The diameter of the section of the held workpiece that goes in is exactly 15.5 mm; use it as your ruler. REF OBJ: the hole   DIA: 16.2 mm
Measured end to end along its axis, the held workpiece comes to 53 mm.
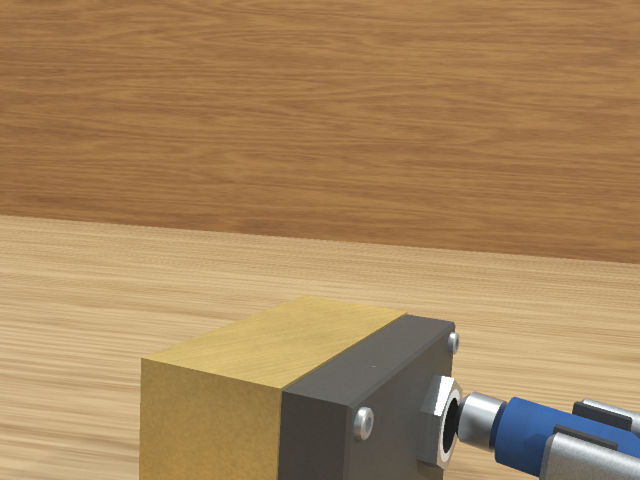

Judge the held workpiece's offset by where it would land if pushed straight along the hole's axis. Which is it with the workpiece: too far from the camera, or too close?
Too far from the camera, 5.1 mm.
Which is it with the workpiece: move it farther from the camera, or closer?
Move it closer to the camera, 5.1 mm.
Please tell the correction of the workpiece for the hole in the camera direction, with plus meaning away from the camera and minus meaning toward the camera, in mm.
-5.1 mm
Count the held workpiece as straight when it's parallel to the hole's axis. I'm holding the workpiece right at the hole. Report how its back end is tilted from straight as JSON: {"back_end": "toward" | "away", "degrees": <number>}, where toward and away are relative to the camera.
{"back_end": "toward", "degrees": 5.0}
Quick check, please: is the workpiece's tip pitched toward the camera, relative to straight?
No
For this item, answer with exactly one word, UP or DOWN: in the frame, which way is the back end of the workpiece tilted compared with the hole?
DOWN
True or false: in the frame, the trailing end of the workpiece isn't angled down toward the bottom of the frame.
False
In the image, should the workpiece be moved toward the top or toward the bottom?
Bottom
